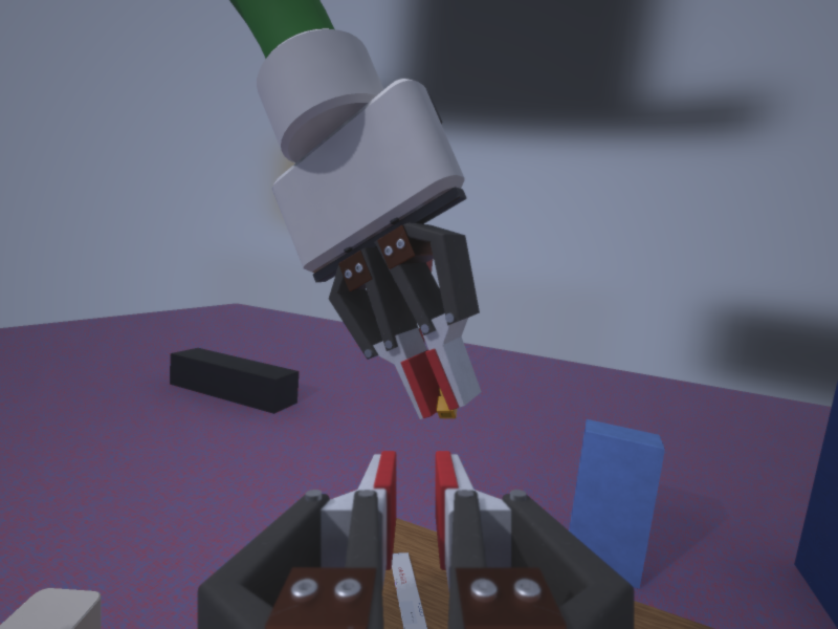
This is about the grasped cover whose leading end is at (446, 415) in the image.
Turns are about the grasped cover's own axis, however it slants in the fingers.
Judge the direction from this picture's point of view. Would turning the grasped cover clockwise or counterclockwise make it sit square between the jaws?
counterclockwise
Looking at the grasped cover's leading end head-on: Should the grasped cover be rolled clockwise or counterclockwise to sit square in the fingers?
counterclockwise
